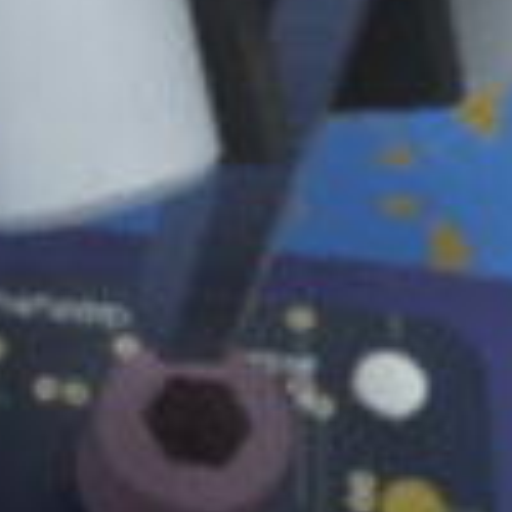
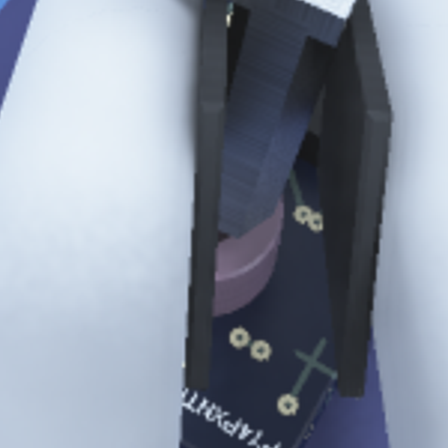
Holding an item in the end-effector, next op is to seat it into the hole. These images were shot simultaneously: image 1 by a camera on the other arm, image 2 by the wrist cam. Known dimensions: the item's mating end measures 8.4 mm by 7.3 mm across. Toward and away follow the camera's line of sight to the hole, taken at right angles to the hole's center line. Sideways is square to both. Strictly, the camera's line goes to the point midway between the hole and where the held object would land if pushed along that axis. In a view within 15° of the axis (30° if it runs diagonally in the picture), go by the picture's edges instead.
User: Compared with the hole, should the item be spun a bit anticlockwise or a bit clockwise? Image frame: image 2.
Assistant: clockwise
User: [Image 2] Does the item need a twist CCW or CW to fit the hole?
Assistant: It needs a 6.9° twist CW.
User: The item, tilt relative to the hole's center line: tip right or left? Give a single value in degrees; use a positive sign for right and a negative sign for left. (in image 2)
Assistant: -4.0
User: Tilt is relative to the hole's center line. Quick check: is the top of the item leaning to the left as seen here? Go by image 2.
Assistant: No.
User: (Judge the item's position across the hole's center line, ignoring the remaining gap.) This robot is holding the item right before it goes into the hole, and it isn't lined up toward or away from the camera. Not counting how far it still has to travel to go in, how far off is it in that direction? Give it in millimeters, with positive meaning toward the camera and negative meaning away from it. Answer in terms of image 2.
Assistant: +3.5 mm
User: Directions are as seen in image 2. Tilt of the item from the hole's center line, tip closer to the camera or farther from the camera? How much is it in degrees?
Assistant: Farther, 2.2°
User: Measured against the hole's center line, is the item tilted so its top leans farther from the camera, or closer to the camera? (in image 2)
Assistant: Closer
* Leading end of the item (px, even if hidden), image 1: [186, 325]
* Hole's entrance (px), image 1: [197, 420]
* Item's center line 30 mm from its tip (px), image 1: [271, 62]
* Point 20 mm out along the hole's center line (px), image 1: [270, 295]
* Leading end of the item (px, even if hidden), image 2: [232, 197]
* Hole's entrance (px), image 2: [208, 206]
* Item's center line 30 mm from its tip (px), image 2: [274, 60]
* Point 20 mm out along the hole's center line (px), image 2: [214, 119]
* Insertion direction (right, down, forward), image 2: [-0.05, 0.56, 0.83]
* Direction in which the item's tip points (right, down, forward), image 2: [-0.11, 0.52, 0.85]
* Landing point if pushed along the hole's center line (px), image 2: [227, 240]
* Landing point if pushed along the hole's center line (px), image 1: [153, 390]
